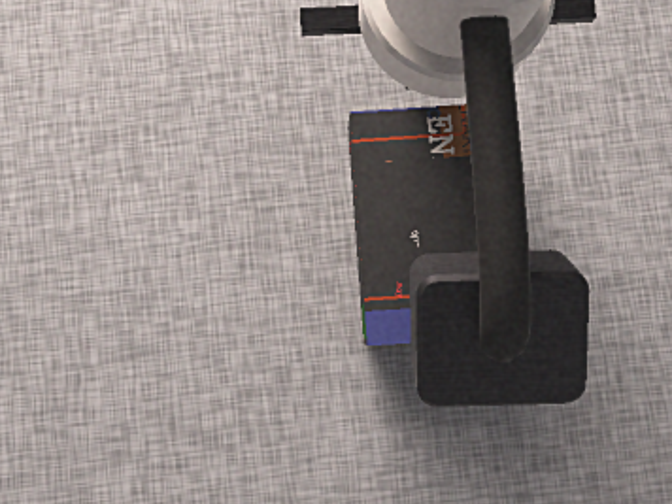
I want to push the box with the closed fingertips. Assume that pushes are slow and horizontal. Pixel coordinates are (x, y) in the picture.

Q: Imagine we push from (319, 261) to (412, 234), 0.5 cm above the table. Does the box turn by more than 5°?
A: No
